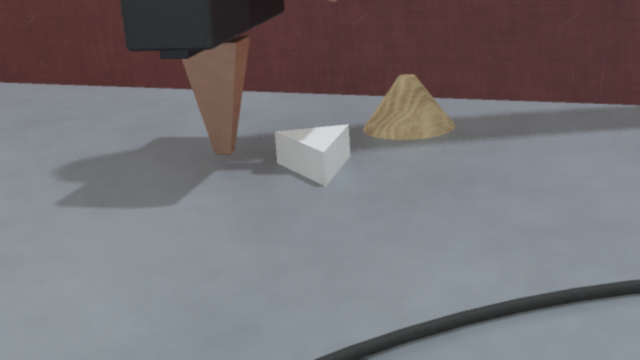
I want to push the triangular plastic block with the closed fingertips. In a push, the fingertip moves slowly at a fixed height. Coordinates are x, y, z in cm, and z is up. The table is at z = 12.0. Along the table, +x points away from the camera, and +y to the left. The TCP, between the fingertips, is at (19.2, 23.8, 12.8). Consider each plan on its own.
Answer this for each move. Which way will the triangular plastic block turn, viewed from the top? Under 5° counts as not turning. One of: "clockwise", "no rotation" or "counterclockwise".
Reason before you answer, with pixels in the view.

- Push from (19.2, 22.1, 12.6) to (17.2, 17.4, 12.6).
Center of mass: (316, 151)
Path: (252, 155) to (326, 159)
Looking along the push, its line passes 0.1 cm right of the center of mass.
The fingertip meets that side 52° from head-on, so it slides along it, and the force ends up left of the center of mass.
That turns it clockwise.
Answer: clockwise

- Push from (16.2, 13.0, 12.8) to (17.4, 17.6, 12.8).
Center of mass: (316, 151)
Path: (399, 156) to (323, 155)
The line of the push goes through the center of mass.
That leaves almost no lever to turn it.
Answer: no rotation
